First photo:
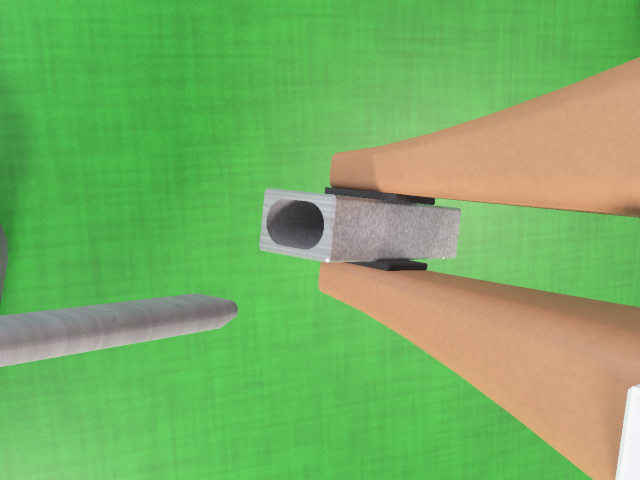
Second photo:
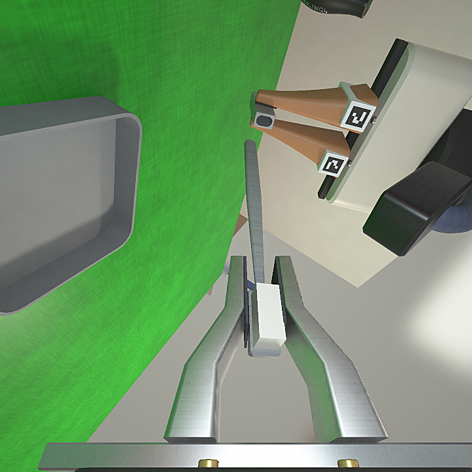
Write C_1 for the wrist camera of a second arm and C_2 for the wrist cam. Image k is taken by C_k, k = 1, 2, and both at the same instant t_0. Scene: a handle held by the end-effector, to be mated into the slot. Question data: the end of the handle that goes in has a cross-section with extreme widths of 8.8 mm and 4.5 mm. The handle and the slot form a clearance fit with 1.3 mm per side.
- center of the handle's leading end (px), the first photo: x=226, y=307
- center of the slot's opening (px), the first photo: x=294, y=223
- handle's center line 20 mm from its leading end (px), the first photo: x=109, y=324
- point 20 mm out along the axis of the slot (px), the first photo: x=191, y=219
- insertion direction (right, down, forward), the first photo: [0.62, 0.01, 0.79]
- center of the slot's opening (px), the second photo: x=264, y=121
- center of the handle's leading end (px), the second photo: x=249, y=141
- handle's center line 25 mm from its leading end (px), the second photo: x=251, y=160
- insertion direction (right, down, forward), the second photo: [-0.03, -0.71, 0.70]
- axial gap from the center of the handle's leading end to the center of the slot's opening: 0.54 cm
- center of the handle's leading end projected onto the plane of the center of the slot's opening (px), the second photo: x=249, y=137
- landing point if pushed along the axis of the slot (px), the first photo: x=251, y=305
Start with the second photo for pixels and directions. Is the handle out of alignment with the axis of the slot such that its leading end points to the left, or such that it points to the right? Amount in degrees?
2 degrees right
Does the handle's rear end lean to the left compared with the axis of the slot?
yes
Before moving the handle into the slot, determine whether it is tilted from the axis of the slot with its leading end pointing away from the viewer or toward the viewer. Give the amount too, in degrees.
1 degree toward
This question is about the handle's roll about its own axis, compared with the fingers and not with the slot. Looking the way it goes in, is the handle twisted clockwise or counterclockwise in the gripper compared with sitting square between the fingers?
It's twisted clockwise in the gripper.
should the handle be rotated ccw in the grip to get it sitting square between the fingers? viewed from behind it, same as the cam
yes
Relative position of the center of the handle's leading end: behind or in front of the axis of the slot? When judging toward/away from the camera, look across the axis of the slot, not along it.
behind
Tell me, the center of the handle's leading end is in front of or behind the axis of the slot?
behind
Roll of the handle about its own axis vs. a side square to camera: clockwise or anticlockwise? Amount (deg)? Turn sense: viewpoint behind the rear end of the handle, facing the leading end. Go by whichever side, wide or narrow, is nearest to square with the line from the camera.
16 degrees clockwise
